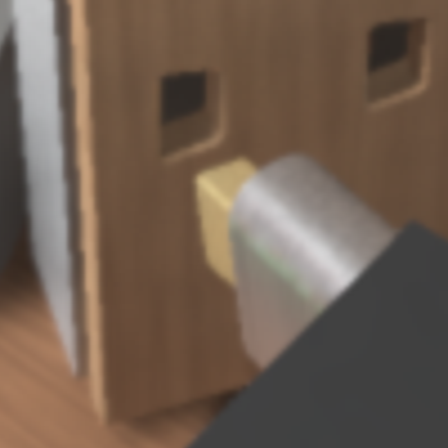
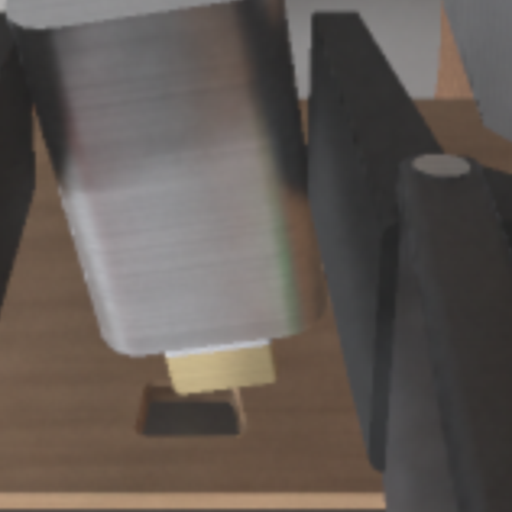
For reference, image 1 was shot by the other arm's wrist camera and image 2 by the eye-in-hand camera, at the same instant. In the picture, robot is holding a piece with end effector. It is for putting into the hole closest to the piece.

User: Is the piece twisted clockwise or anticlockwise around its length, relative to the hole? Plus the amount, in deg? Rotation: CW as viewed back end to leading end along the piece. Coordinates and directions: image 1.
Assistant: 3° anticlockwise
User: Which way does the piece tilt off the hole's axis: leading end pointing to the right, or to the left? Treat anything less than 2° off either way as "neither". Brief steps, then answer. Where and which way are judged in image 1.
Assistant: Leading end at [225, 206]
10 mm back along its center line: [271, 248]
If it were straight, that would be at [251, 266]
The difference has a component of 24.5 px to the right
At about 8.19 px/mm, that's 24.5 / 8.19 = 3.0 mm
Its back end leans asin(3.0 / 10) = 17° that way, so its leading end points to the left
Final answer: Left
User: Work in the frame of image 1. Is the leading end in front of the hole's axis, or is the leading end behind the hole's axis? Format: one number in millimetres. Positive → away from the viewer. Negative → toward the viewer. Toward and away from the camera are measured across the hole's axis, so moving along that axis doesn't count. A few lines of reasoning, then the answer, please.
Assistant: Image 1: leading end at [225, 206], hole at [190, 114]
Image 2: leading end at [226, 368], hole at [191, 408]
Let g be the gap along the axis, d the offset away from image 1's camera, and s the offset to the right in image 1
s ≈ -0.5 mm
In image 1 it looks 12.4 mm out along the axis: 0.77 g + 0.64 d = 12.4
In image 2 it looks 5.1 mm across the axis (right is positive): 0.96 d - 0.27 s = 5.1
Solving: g = 11.8 mm, d = 5.2 mm
Final answer: +5.2
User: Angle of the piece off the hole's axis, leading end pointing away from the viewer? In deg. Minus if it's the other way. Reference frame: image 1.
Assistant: +5
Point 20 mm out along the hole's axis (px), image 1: [240, 229]
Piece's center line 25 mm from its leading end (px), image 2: [199, 244]
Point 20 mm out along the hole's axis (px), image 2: [191, 348]
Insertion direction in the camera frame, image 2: [0.00, 0.61, 0.79]
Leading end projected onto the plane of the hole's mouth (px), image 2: [224, 403]
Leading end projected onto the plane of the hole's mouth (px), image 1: [196, 139]
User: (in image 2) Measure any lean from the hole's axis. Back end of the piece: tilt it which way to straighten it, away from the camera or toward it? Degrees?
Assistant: Toward the camera, 15°
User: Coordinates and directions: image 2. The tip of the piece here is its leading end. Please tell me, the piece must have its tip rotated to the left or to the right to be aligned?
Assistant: To the left.
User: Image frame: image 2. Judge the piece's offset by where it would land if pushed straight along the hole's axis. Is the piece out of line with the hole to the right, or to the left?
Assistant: right
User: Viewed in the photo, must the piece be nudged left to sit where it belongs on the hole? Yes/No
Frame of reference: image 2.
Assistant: Yes
